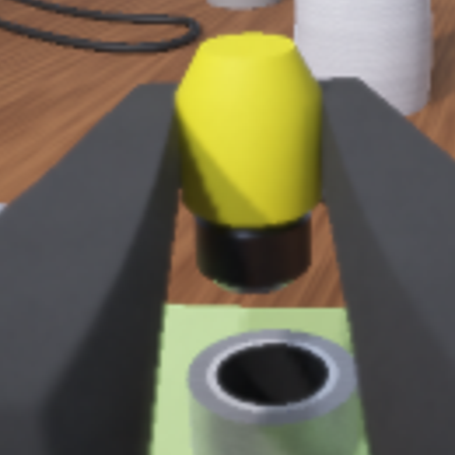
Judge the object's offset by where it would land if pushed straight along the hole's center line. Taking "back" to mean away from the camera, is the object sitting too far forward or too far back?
too far back

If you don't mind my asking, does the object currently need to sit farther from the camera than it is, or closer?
closer

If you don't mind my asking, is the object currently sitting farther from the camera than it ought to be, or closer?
farther

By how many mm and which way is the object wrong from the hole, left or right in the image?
2.5 mm left
